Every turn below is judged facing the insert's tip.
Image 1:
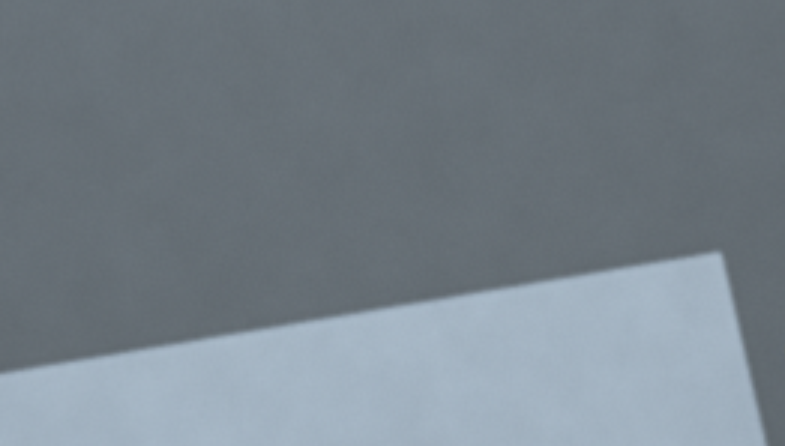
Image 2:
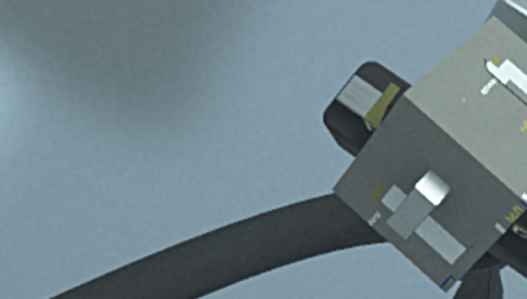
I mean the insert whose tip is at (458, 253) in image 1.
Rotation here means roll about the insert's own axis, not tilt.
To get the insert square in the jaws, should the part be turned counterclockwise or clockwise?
counterclockwise
